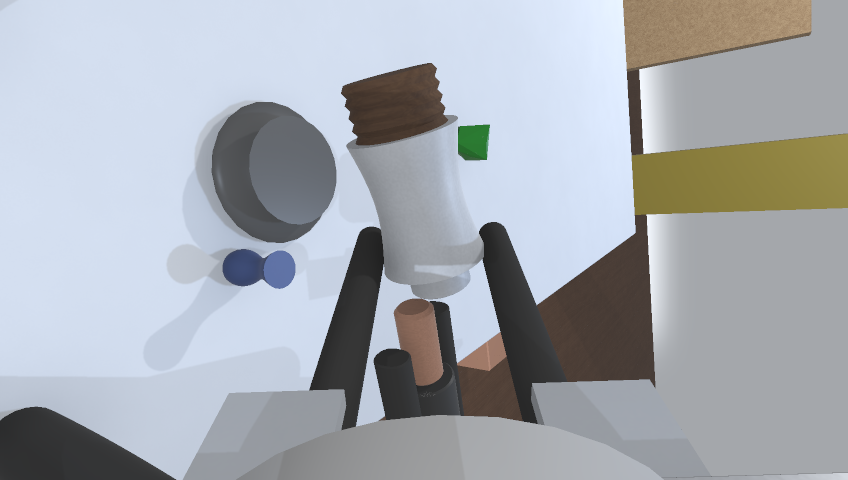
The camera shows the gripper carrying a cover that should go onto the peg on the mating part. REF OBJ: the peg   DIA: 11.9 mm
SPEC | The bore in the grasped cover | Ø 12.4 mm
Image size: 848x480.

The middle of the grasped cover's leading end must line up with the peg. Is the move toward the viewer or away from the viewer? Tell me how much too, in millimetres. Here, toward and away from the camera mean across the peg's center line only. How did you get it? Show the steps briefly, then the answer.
Leading end at (441, 284), peg at (413, 306)
Gap along the axis ≈ 3.6 mm
Pushed straight on, it lands at (442, 294)
Its miss has a component of 7.0 px away from the viewer
Scale that way ≈ 1.66 px/mm
Offset = 7.0 / 1.66 = 4.2 mm
Answer: Toward, 4.2 mm

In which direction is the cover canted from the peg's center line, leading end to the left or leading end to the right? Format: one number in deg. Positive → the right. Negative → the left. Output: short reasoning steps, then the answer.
Leading end at (441, 284)
50 mm back along its center line: (398, 117)
If it were straight, that would be at (417, 114)
The difference has a component of 18.9 px to the left
At about 3.84 px/mm, that's 18.9 / 3.84 = 4.9 mm
Its tail end leans asin(4.9 / 50) = 6° that way, so its leading end points to the right
Answer: 6
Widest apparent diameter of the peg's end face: 32 px
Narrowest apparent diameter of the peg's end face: 16 px
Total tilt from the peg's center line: 6°
